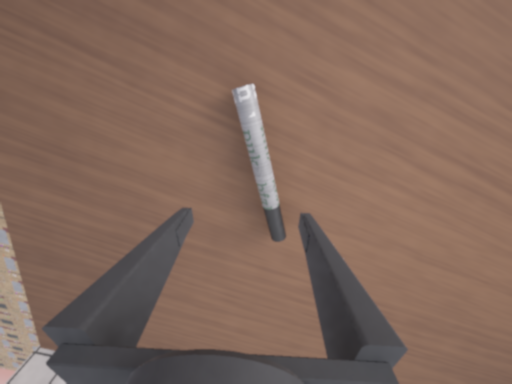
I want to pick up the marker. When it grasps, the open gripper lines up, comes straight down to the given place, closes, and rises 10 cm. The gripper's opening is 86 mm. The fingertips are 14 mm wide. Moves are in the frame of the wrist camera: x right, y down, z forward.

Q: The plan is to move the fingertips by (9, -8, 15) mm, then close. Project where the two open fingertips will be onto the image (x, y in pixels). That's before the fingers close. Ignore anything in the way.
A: (208, 203) and (305, 207)

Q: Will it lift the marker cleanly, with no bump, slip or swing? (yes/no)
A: no
